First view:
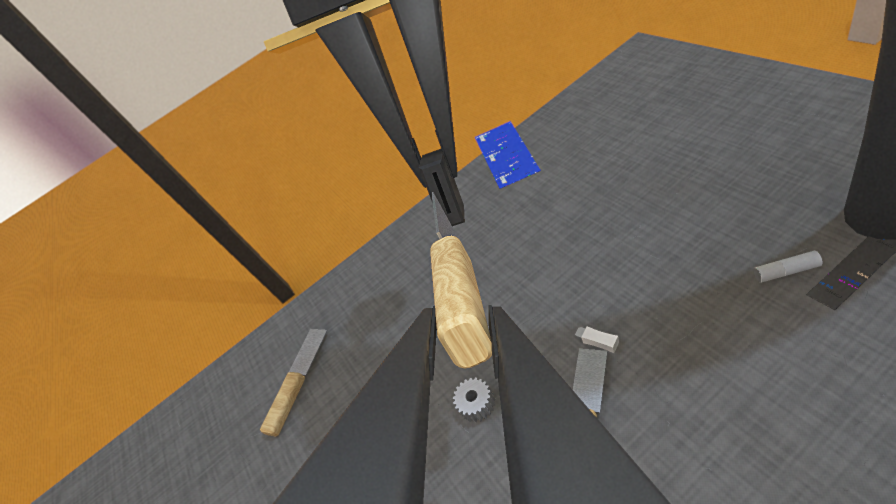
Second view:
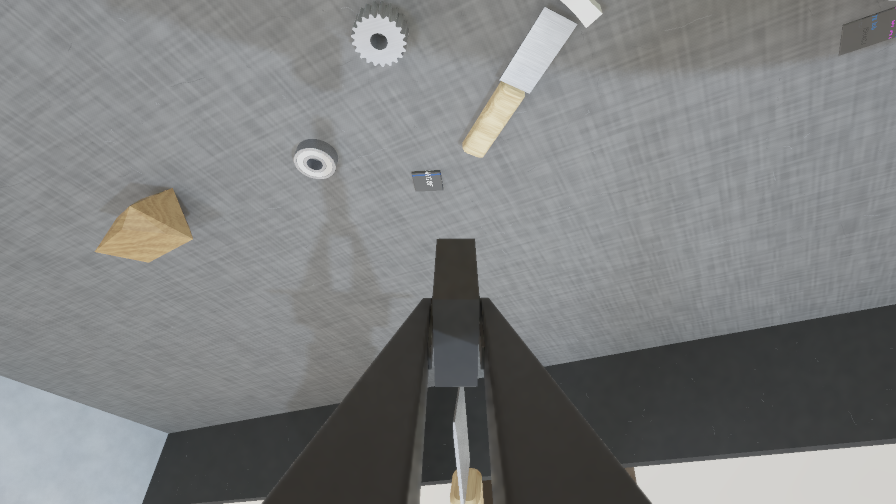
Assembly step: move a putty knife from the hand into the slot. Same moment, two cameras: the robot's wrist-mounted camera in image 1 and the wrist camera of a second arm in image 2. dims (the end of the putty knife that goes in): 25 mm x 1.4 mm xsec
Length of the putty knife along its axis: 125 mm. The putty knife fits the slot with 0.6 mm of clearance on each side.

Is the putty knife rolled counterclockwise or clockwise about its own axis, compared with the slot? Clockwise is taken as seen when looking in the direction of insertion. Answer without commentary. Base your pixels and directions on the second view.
counterclockwise
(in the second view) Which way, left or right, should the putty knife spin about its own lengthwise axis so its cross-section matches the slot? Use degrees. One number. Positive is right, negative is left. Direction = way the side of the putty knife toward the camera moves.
7
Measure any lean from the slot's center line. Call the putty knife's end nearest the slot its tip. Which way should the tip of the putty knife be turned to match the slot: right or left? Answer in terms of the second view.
Right
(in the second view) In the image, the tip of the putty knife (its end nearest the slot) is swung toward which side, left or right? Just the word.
left
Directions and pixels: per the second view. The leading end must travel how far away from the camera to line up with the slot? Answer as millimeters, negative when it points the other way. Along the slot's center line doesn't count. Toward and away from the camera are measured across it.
-4
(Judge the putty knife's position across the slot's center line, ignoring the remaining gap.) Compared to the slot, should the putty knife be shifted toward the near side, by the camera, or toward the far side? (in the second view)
Toward the near side, 4 mm.
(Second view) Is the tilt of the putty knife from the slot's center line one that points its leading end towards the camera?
yes
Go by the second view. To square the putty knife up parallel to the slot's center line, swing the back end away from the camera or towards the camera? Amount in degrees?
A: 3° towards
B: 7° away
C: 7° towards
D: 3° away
A
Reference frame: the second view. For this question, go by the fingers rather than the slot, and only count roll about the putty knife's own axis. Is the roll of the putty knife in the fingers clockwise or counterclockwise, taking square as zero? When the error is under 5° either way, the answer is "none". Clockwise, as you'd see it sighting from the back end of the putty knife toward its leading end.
counterclockwise
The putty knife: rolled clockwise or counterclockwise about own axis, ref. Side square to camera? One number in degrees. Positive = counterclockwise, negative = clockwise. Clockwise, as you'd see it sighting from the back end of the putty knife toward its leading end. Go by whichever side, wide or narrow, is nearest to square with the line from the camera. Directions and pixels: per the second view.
11
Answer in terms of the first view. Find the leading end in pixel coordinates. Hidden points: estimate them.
(443, 211)
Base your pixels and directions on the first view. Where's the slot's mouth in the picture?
(441, 193)
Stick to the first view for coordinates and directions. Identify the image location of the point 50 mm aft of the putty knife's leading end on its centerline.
(449, 248)
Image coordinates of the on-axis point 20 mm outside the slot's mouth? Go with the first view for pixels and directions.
(440, 203)
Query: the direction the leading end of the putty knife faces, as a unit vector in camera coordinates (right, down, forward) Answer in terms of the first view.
[-0.08, -0.42, 0.91]
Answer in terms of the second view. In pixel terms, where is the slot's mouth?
(457, 354)
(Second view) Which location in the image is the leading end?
(457, 396)
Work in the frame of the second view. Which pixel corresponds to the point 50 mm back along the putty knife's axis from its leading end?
(464, 473)
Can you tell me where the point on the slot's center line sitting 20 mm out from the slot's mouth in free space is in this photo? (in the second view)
(457, 394)
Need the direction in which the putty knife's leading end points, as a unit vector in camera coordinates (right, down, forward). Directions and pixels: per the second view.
[-0.07, -0.84, -0.53]
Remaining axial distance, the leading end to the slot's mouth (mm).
25 mm
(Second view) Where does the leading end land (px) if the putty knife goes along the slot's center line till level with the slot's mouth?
(457, 348)
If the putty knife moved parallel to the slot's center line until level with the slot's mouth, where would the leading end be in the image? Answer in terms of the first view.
(444, 198)
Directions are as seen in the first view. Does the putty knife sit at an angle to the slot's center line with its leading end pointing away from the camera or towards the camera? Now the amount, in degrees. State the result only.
towards, 1°
